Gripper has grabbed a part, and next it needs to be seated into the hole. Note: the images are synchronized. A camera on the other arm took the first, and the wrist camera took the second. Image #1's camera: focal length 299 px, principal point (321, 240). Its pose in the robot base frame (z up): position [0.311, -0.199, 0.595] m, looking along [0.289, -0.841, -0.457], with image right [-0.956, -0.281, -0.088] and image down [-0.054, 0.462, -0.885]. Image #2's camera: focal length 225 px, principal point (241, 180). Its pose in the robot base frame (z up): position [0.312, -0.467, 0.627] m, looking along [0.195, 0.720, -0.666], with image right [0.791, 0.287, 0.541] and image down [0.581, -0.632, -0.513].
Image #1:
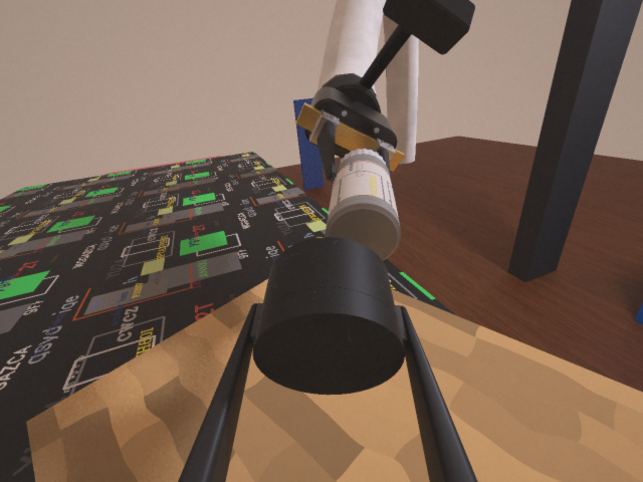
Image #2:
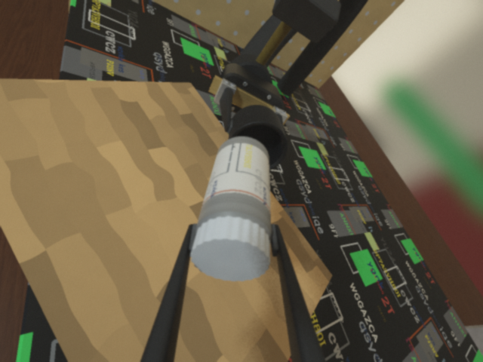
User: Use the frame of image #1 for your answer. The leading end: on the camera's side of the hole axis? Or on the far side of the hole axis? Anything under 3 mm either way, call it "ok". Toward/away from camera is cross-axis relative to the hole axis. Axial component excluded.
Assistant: ok
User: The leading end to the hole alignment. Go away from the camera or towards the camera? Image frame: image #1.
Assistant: away
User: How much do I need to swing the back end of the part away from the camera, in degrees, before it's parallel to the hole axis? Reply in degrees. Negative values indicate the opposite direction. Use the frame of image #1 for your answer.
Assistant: -4
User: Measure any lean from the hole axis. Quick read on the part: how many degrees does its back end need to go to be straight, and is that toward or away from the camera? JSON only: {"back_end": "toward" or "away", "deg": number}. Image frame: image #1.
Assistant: {"back_end": "toward", "deg": 4}
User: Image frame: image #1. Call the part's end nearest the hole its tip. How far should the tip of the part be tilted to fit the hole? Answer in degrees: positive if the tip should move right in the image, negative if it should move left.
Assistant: +4°
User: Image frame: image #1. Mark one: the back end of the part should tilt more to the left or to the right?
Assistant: left
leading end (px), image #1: (362, 238)
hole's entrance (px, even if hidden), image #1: (328, 283)
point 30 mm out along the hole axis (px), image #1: (328, 240)
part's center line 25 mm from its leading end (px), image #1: (362, 214)
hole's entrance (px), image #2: (257, 149)
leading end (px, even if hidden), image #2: (243, 158)
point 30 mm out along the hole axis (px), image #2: (260, 170)
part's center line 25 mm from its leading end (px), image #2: (240, 179)
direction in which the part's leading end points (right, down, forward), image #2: [0.08, -0.65, 0.76]
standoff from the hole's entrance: 2.84 cm
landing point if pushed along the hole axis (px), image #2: (242, 139)
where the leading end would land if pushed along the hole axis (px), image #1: (368, 278)
